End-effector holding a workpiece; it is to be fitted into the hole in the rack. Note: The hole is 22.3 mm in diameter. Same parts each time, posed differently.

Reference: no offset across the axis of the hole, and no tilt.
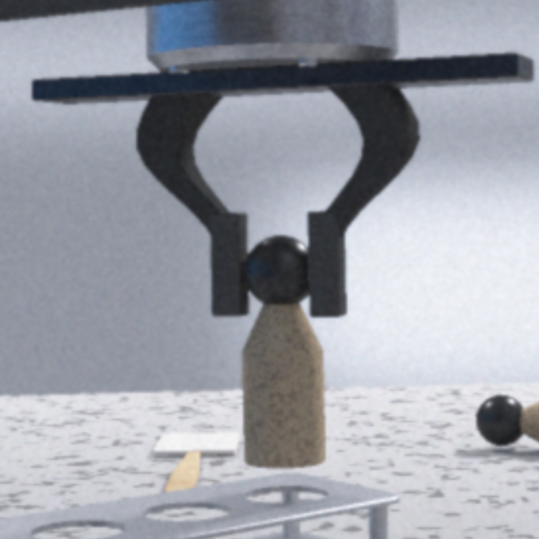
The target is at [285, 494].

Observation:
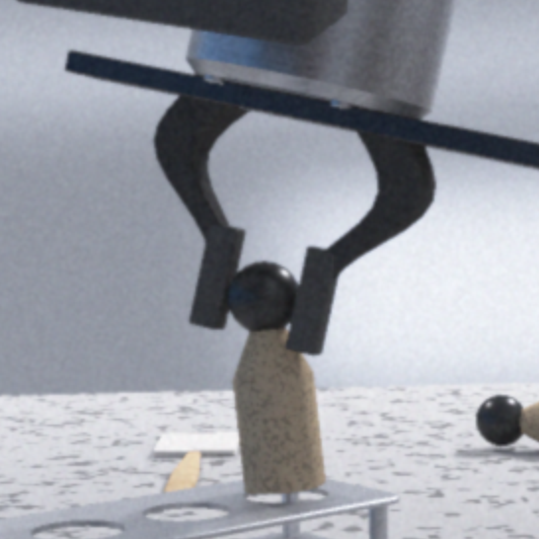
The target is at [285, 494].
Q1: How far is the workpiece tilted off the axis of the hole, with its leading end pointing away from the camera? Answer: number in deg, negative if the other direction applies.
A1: -2

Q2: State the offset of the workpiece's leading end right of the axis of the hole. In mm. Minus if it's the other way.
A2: -0.1
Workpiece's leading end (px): [285, 487]

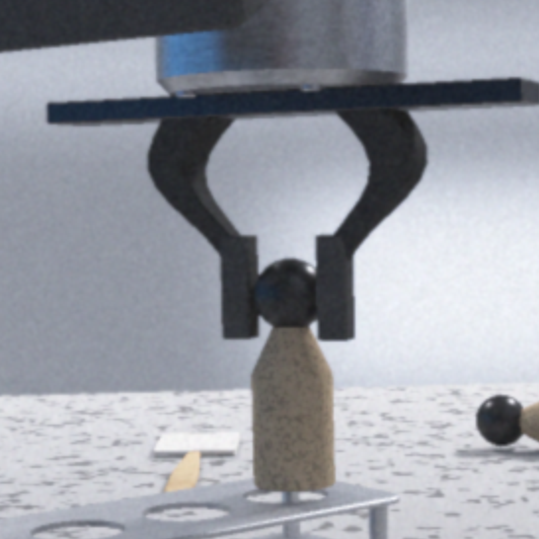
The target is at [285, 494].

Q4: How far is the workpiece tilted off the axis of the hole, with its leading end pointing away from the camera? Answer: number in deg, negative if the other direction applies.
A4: 0

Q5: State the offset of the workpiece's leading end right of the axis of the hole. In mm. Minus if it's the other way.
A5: 2.3
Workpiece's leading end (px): [294, 484]

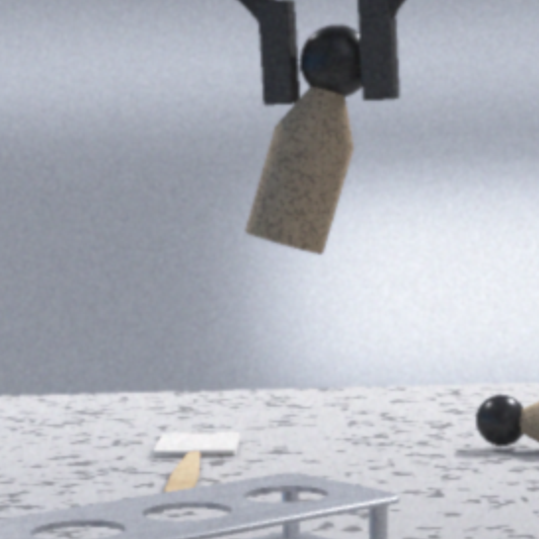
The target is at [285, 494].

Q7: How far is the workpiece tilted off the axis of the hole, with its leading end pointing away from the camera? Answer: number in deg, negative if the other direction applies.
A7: 1

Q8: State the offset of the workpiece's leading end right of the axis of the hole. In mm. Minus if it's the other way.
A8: 0.9
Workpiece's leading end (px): [283, 243]

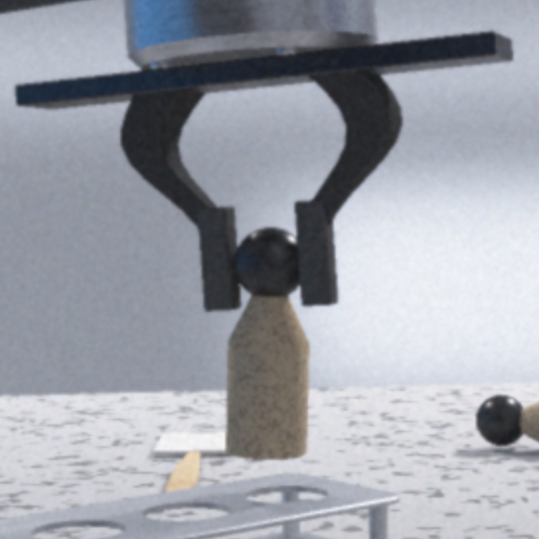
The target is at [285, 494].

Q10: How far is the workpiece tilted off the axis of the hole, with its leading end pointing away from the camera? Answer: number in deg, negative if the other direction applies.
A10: 1

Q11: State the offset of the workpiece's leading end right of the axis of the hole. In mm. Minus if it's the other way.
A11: -4.9
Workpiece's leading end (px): [266, 452]

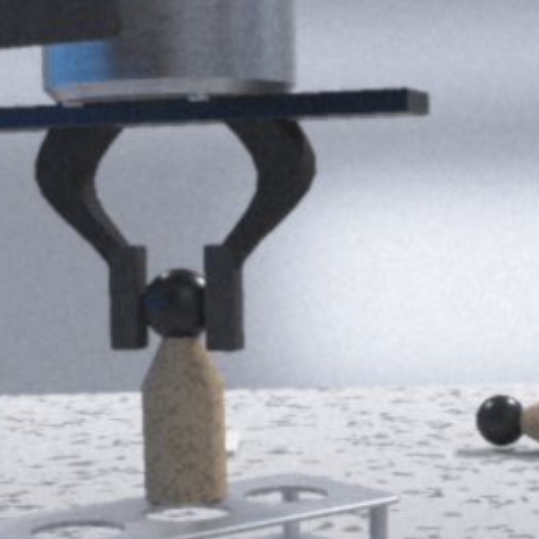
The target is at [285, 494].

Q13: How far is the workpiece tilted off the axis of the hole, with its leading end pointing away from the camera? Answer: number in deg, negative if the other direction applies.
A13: -2

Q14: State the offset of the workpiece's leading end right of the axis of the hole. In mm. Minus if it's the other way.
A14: -25.6
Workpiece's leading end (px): [186, 496]

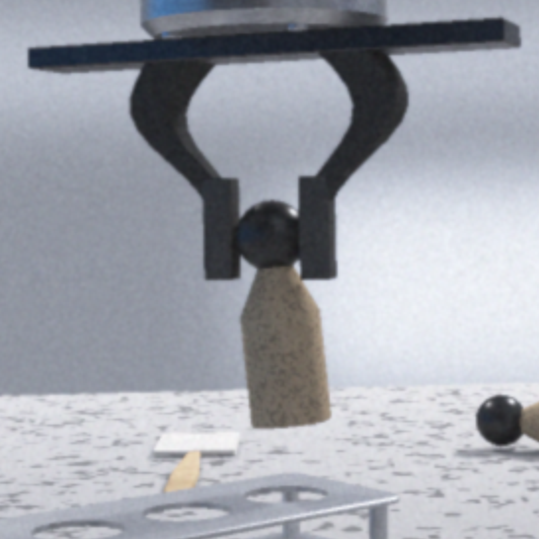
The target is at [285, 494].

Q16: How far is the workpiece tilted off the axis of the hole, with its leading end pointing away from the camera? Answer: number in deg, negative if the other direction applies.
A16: -2

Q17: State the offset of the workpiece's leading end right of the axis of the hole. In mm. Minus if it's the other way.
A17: 1.9
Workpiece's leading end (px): [291, 422]

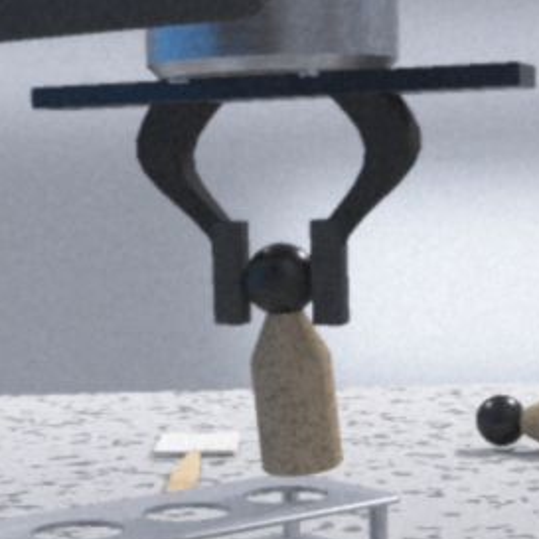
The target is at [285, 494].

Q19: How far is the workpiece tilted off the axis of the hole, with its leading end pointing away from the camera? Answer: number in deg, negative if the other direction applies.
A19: 5

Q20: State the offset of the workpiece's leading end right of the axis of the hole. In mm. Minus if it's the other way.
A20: 4.6
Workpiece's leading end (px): [302, 465]
